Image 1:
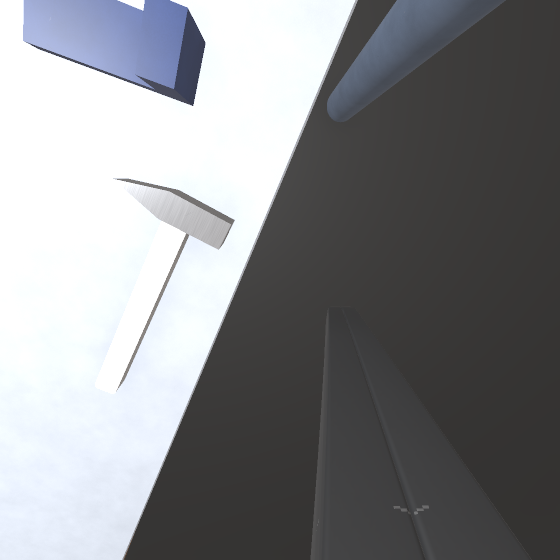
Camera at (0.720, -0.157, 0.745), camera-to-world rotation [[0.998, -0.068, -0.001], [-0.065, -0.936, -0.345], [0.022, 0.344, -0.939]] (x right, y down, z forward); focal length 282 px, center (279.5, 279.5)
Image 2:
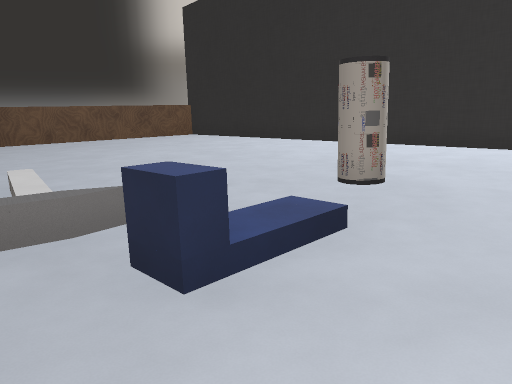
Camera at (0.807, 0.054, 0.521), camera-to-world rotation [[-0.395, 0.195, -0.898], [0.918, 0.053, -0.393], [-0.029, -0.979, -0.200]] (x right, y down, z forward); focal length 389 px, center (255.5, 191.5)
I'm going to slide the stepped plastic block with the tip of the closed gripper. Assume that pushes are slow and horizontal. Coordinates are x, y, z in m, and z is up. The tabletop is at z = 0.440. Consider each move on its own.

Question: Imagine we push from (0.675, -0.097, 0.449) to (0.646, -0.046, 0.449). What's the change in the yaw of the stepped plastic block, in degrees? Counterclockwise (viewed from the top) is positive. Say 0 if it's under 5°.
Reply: 11

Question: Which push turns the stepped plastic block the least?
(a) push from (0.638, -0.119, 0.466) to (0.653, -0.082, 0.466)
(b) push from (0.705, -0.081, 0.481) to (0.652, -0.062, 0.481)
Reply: (b)
